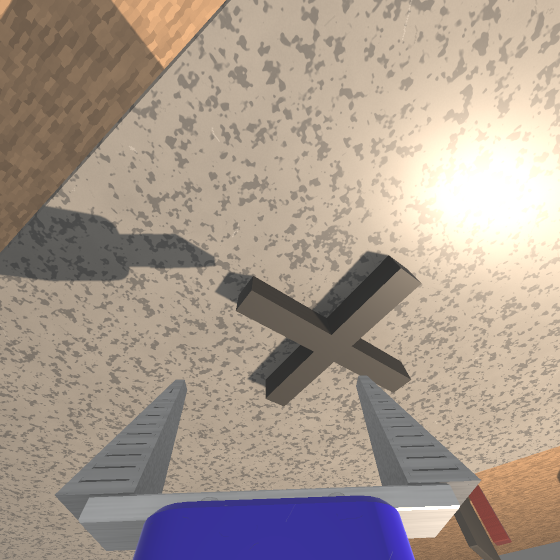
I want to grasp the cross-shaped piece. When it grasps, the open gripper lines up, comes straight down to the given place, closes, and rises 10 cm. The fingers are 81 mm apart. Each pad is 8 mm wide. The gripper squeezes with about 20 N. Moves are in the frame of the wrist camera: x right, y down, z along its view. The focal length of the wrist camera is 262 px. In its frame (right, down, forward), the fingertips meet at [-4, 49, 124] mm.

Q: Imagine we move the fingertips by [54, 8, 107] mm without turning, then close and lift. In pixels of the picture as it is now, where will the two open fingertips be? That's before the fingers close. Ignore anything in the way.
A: [291, 344] and [382, 342]

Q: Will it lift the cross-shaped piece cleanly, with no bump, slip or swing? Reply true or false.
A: true

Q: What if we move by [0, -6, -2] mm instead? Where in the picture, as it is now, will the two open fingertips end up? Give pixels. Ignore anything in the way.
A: [184, 373] and [358, 370]

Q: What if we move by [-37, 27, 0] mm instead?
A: [107, 441] and [280, 436]

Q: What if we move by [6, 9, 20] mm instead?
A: [210, 387] and [357, 384]

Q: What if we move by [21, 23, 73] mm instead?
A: [248, 375] and [355, 373]

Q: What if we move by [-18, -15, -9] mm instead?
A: [135, 359] and [321, 355]

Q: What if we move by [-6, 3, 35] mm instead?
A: [197, 367] and [331, 364]

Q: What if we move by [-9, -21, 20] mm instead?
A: [182, 331] and [329, 329]

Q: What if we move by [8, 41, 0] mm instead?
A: [203, 472] and [374, 466]
